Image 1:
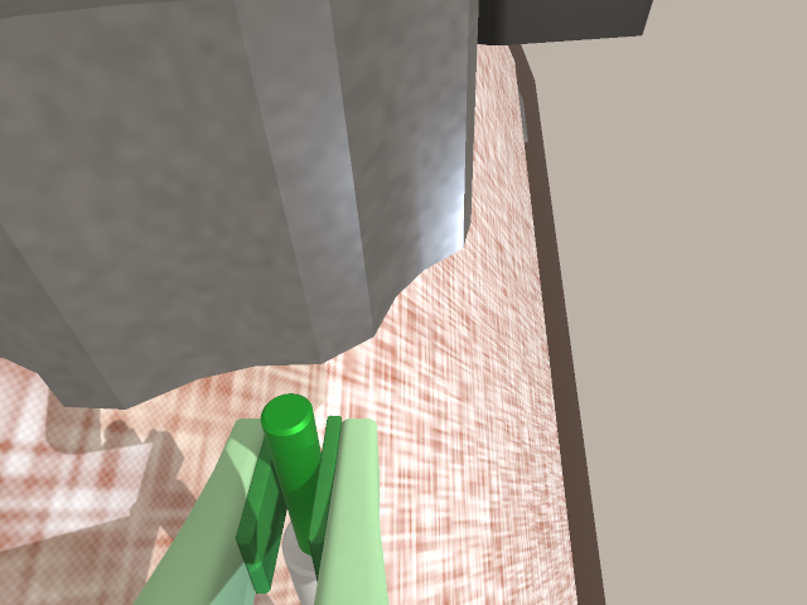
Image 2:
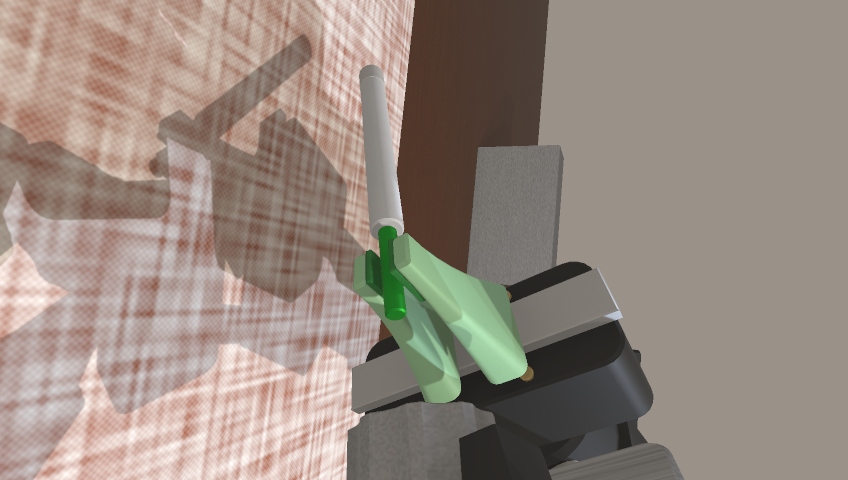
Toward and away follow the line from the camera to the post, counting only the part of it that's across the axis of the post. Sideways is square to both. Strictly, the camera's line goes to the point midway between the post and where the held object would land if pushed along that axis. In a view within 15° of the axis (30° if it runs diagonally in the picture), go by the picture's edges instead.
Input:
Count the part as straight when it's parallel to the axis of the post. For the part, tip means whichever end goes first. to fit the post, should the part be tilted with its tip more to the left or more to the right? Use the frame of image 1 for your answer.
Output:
left

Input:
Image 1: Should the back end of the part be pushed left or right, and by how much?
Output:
Right, 2.9°

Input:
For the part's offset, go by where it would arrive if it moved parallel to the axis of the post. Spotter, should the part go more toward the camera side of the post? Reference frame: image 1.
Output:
No

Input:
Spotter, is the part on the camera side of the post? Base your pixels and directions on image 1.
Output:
Yes
